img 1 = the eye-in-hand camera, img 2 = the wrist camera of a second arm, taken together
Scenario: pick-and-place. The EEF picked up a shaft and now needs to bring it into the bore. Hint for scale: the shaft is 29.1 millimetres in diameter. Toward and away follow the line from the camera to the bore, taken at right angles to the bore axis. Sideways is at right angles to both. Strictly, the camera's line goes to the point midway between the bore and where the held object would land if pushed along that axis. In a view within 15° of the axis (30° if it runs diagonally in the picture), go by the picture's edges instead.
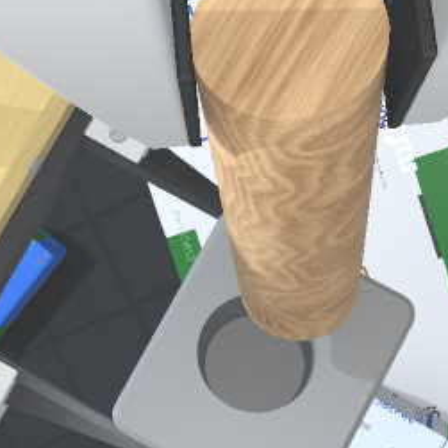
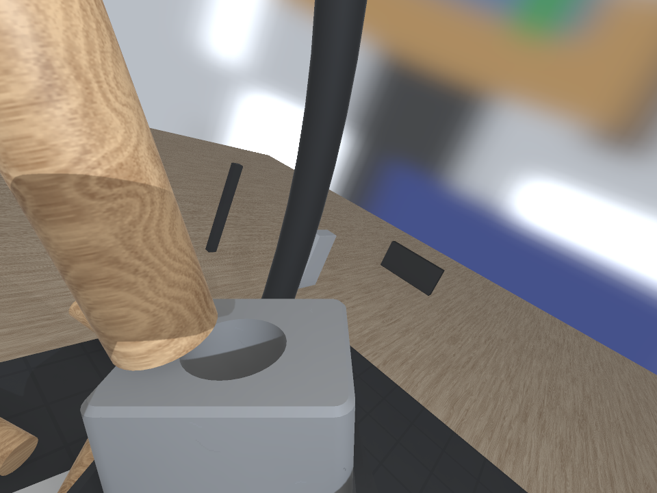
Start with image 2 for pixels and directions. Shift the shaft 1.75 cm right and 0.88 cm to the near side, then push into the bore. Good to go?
Not yet. Tilt the shaft's rear end 11° right and 5° to the far side, pivoting on its leading end. Then make that move, and push it straight in.
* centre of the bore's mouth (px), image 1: (256, 352)
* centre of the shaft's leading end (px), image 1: (299, 283)
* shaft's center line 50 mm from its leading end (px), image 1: (295, 198)
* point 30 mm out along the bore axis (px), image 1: (258, 342)
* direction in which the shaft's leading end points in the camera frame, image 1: [0.11, 0.37, 0.92]
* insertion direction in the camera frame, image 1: [0.05, 0.17, 0.98]
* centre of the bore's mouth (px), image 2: (234, 345)
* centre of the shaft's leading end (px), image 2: (166, 330)
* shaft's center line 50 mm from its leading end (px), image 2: (83, 154)
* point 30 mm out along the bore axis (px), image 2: (224, 245)
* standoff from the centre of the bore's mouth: 0.41 cm
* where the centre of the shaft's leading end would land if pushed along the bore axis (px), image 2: (168, 342)
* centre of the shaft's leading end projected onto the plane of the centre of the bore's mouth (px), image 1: (298, 285)
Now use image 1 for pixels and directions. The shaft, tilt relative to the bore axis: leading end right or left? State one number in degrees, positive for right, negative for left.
4
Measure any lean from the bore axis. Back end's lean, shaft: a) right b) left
b
